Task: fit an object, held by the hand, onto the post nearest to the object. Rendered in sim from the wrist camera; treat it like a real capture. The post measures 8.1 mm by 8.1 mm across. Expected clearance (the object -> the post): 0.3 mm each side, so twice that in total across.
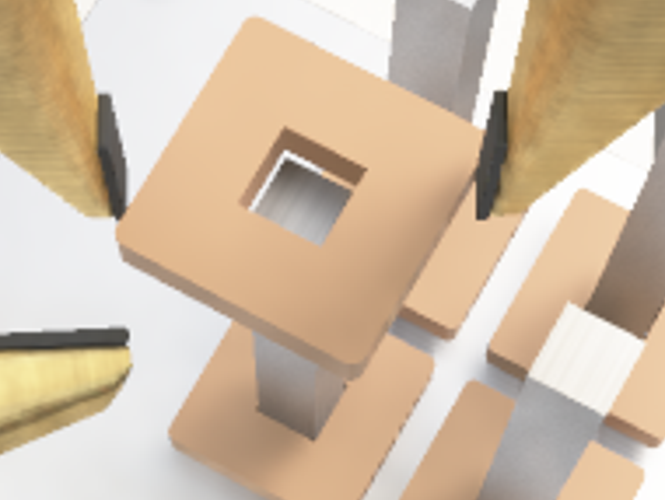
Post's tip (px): (302, 210)
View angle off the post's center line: 25°
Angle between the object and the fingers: 0°
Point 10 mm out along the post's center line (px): (302, 162)
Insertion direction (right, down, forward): [0.02, 0.19, 0.98]
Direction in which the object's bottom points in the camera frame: [0.02, 0.19, 0.98]
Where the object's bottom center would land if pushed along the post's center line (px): (302, 212)
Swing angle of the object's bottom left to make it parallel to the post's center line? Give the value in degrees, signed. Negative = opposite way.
0
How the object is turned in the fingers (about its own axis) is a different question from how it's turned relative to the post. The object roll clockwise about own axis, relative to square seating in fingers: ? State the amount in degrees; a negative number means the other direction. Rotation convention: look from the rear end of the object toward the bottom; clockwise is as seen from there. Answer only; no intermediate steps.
29
